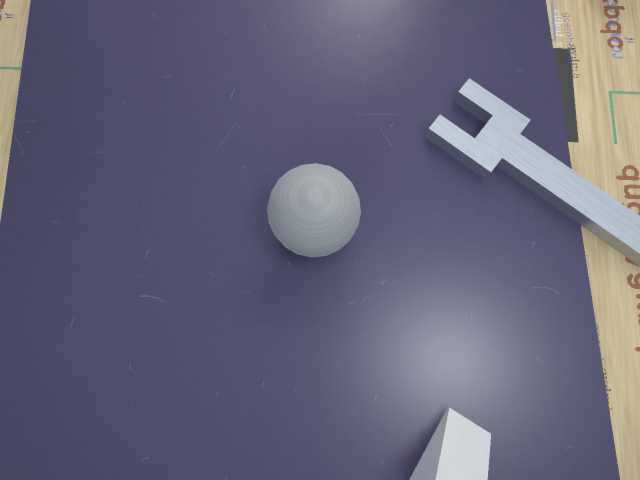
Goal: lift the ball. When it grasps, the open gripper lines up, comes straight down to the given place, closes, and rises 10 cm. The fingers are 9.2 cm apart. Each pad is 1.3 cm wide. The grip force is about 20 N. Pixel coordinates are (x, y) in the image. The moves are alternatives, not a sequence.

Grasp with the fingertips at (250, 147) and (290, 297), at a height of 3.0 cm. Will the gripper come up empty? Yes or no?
Yes

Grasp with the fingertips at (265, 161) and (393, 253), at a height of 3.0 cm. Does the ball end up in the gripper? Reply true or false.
true

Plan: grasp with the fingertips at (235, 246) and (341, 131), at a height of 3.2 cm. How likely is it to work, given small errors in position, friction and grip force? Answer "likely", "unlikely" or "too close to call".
too close to call

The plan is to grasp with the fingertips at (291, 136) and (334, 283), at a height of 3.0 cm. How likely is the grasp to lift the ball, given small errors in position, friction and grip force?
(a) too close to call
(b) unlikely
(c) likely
c

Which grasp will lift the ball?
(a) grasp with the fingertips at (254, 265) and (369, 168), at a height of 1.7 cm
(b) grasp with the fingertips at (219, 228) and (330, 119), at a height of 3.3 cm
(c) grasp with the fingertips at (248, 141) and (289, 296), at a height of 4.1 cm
(a)

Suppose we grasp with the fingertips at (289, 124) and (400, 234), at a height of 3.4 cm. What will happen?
It slips out as the fingers close.
